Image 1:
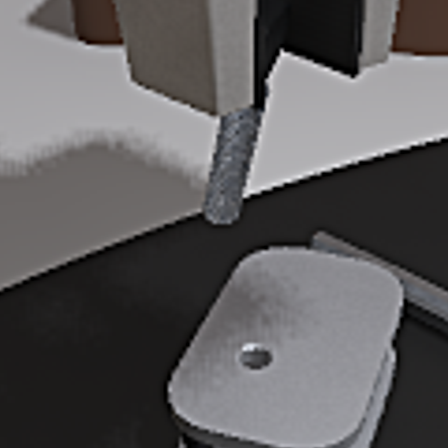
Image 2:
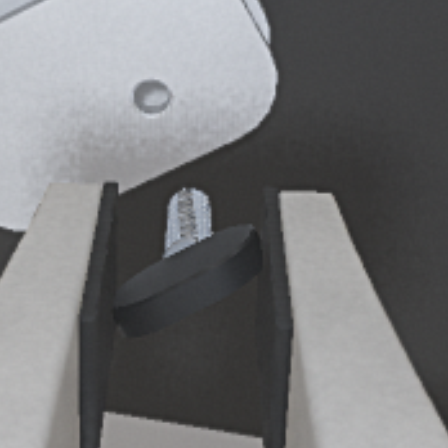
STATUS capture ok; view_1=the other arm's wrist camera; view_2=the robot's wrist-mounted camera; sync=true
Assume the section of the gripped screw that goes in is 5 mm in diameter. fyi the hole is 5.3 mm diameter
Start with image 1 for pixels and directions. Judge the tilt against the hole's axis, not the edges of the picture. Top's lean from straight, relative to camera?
13° toward the camera.
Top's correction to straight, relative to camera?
13° away from the camera.
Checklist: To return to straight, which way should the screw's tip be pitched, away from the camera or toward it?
The tip should be pitched 13° toward the camera.
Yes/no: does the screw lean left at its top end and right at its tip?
no
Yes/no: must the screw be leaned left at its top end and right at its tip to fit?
yes
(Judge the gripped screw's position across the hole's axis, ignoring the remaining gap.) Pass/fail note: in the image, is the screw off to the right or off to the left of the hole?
Off to the left
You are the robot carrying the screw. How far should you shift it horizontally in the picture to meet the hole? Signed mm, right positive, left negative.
+4 mm
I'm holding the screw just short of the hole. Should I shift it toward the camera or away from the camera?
I should shift it away from the camera.
